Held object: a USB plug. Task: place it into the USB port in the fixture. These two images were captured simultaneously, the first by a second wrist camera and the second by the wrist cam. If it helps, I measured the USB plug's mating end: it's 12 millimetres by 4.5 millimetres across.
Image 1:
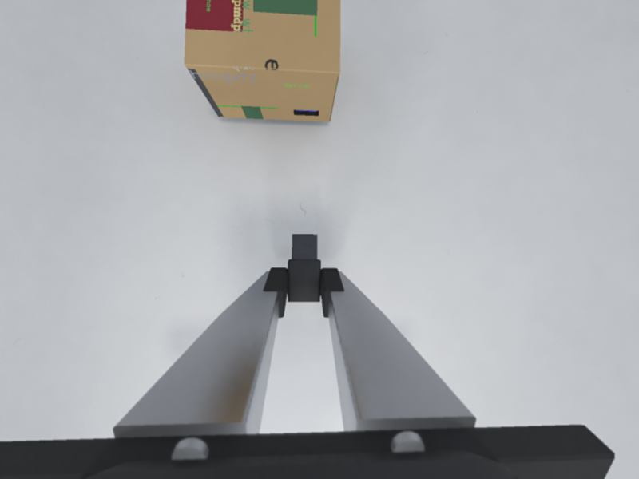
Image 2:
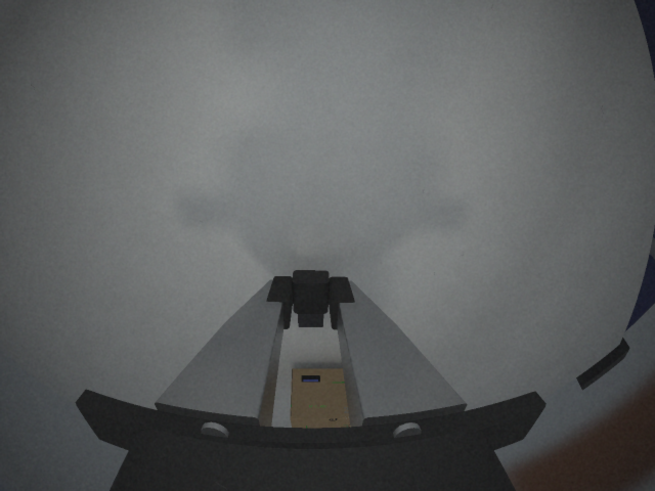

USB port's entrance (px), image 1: [306, 112]
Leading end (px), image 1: [304, 234]
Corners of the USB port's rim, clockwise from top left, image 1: [293, 109], [319, 110], [318, 116], [293, 115]
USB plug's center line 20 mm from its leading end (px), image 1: [304, 276]
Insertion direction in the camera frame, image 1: [0.01, -1.00, 0.04]
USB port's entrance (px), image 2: [310, 378]
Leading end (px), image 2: [310, 323]
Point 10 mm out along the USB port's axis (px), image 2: [310, 371]
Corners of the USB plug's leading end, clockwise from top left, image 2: [298, 320], [322, 320], [323, 327], [298, 327]
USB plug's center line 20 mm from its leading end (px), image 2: [310, 295]
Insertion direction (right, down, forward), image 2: [-0.04, 0.81, 0.58]
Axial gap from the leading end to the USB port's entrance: 59 mm
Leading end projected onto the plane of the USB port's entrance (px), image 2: [310, 379]
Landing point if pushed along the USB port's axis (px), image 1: [306, 112]

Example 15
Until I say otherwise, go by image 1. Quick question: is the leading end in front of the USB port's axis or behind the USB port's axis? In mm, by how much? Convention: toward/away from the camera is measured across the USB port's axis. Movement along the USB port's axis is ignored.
0 mm

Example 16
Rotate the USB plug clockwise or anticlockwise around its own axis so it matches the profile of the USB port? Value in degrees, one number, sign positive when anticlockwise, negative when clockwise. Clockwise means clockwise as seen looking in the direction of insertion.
0

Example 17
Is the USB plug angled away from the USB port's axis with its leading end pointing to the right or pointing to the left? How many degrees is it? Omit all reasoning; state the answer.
0°

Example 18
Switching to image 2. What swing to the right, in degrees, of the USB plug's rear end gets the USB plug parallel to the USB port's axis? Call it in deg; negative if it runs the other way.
0

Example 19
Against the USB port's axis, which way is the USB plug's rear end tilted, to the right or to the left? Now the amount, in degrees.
0°
